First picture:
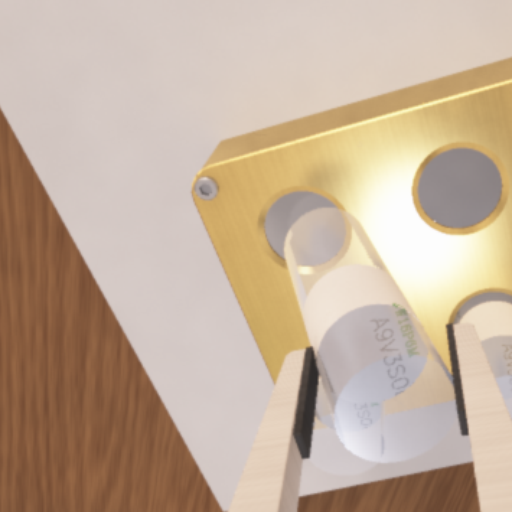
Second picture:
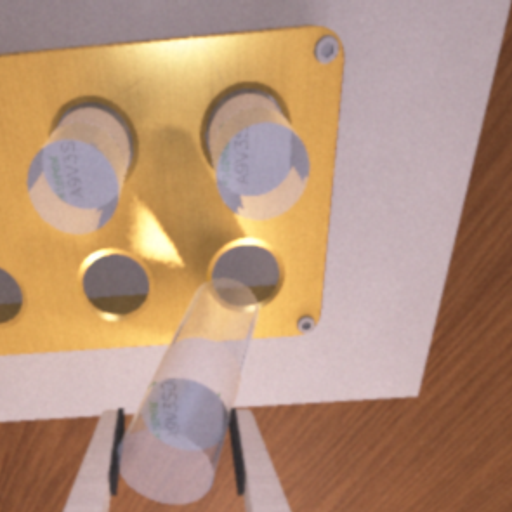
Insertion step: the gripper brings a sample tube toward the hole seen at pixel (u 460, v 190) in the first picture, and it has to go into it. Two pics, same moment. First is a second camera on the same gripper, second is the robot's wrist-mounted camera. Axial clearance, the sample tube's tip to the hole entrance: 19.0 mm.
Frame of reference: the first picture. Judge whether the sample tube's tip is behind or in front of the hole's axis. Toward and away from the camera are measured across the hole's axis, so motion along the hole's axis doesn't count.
behind

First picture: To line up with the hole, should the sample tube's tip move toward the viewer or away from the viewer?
toward

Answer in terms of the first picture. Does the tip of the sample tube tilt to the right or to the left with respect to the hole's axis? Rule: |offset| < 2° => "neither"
left

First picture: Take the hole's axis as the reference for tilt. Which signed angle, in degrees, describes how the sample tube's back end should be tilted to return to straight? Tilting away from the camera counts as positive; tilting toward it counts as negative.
+2°

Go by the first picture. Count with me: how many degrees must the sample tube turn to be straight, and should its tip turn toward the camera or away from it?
2 degrees, toward the camera.

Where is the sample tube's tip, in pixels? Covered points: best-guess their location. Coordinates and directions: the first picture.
(326, 247)

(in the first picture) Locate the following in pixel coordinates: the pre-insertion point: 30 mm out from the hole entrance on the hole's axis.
(470, 234)

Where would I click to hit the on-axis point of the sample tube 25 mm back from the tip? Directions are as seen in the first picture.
(343, 286)

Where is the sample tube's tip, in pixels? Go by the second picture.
(225, 308)

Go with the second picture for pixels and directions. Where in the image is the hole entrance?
(115, 286)

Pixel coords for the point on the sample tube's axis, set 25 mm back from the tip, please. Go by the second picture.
(210, 348)

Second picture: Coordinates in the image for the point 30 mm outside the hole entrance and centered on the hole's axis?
(107, 329)

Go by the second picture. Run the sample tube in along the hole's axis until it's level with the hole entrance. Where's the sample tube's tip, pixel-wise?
(221, 283)

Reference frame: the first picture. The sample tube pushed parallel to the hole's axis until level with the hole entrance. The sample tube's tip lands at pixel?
(331, 219)

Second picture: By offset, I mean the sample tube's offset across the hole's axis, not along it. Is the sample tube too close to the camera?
Yes.
